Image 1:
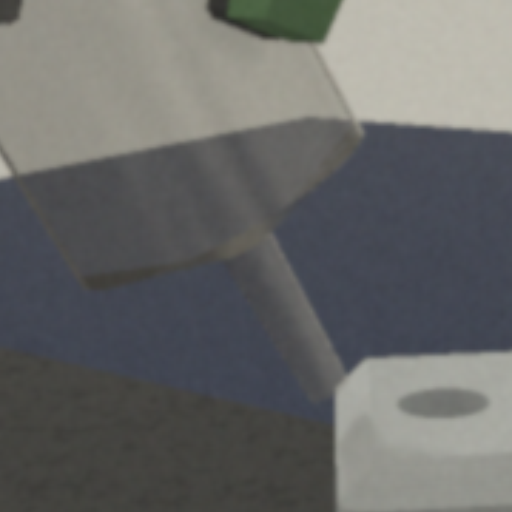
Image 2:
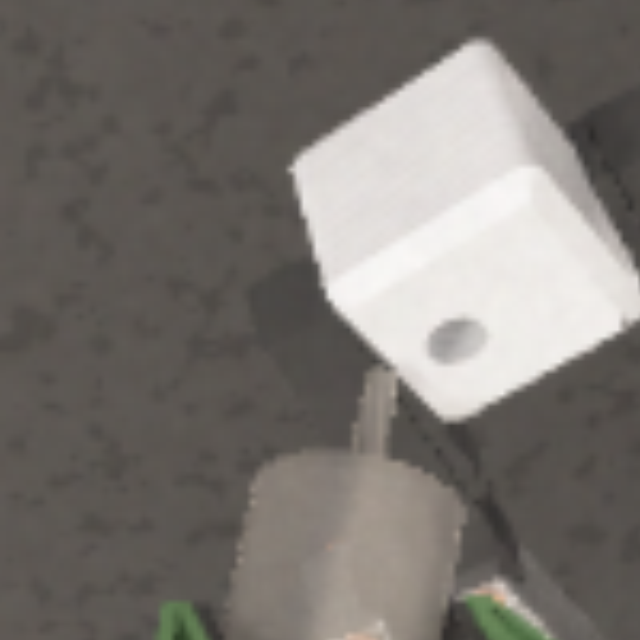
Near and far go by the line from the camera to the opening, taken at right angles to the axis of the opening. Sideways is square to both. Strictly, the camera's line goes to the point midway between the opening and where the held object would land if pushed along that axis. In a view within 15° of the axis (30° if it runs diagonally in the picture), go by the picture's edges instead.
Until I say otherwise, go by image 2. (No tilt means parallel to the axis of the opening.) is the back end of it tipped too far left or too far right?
left
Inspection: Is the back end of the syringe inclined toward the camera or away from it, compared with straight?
The back end is inclined 12° away from the camera.
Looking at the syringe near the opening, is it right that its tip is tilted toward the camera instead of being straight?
Yes
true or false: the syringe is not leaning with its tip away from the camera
true
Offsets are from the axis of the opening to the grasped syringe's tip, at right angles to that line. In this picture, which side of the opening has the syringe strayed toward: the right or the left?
It has strayed toward the left.
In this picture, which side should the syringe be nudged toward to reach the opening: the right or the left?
It should be nudged toward the right.
